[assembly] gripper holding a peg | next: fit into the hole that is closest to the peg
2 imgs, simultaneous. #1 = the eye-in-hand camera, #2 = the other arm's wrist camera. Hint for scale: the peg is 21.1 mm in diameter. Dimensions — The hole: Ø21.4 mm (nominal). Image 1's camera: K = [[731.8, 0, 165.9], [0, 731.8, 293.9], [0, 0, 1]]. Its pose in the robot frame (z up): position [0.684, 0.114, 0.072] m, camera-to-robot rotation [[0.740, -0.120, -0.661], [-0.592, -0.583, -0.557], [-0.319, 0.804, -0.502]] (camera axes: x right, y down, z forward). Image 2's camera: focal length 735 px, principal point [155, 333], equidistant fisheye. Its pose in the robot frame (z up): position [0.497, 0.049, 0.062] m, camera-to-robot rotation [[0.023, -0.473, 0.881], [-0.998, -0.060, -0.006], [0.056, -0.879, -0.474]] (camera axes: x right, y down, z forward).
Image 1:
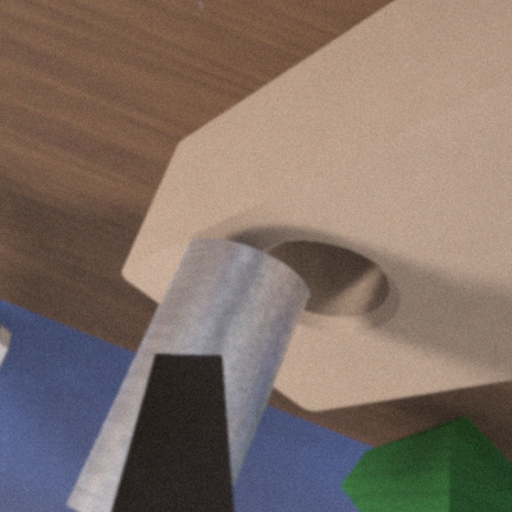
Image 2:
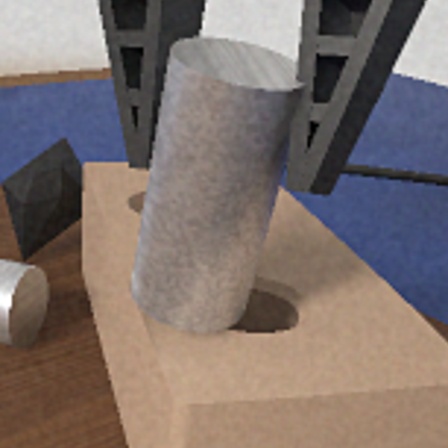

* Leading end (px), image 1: [246, 273]
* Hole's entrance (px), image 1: [321, 290]
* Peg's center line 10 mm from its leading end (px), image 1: [222, 327]
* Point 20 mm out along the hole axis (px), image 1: [293, 394]
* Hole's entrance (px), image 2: [245, 301]
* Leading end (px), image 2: [188, 293]
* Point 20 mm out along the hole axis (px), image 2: [257, 200]
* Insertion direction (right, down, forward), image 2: [-0.06, 0.88, 0.47]
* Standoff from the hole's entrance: 3.9 mm
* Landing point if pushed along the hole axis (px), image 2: [186, 313]
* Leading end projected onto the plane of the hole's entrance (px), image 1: [252, 254]
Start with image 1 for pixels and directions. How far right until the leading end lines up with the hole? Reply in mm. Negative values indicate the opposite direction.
12.3
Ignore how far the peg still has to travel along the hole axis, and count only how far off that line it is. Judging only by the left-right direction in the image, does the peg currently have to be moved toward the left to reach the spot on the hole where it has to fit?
No
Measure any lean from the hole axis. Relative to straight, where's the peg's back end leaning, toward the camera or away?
It's leaning away from the camera.
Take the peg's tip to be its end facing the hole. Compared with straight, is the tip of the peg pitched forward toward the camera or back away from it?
The tip is pitched forward toward the camera.
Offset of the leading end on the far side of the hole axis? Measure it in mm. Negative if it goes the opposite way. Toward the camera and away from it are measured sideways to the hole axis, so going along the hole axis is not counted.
-4.4
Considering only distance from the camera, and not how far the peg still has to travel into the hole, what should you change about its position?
Move it farther from the camera
